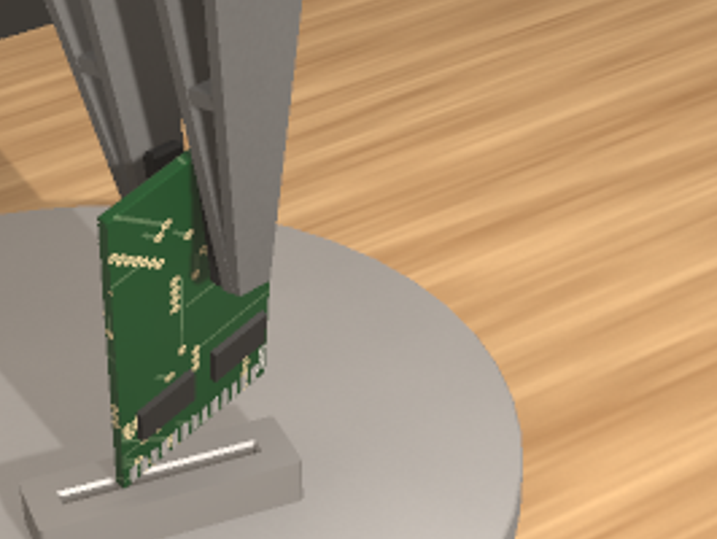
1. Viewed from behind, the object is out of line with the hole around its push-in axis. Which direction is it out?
Counterclockwise
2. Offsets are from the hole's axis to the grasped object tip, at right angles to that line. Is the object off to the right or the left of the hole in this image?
The right
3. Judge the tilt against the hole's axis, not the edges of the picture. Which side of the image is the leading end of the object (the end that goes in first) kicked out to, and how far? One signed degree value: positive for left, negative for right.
3°
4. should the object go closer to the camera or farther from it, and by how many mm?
closer to the camera, 5.9 mm
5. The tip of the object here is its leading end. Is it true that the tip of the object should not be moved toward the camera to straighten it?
No
